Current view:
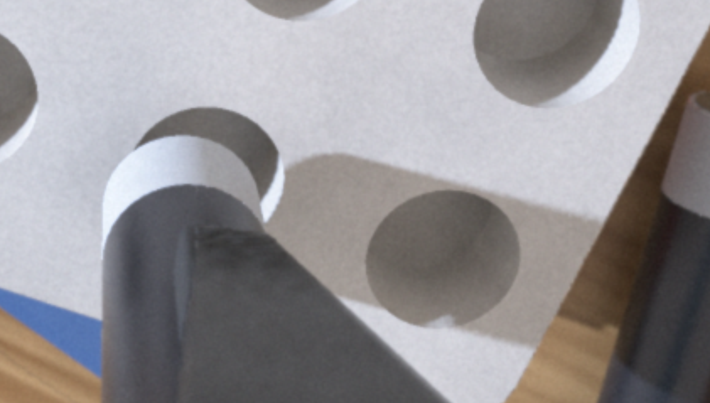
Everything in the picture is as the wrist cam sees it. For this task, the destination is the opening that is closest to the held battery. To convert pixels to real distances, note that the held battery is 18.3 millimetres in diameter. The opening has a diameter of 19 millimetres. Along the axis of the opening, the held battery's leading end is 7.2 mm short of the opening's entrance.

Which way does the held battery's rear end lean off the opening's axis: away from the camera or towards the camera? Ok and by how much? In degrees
0°
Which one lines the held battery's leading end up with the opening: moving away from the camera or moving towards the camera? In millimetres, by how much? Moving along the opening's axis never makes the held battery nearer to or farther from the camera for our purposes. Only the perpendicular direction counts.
0.1 mm towards
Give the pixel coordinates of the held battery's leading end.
(181, 207)
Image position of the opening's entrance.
(205, 180)
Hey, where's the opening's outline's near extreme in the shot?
(200, 107)
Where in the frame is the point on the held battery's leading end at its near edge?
(176, 134)
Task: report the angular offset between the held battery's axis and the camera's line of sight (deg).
24
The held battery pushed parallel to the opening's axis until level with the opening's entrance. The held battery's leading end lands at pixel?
(179, 183)
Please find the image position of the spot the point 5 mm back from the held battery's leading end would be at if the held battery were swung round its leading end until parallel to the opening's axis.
(181, 225)
